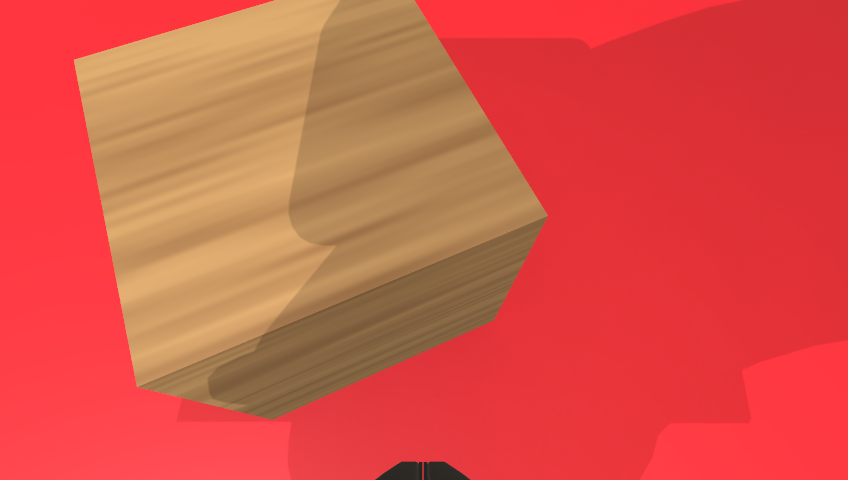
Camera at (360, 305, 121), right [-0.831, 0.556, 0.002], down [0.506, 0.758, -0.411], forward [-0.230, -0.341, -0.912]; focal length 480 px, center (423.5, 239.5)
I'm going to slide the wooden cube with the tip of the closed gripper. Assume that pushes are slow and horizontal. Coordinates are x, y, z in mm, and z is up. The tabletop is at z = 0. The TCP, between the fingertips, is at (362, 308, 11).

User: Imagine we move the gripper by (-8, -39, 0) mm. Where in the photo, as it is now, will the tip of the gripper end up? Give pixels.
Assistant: (360, 302)

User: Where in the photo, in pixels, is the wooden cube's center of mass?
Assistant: (326, 216)

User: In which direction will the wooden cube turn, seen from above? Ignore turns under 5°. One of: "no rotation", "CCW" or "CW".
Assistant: no rotation

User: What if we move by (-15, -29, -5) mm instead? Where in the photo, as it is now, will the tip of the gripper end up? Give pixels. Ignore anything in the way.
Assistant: (409, 326)

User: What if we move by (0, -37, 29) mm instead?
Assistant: (307, 289)
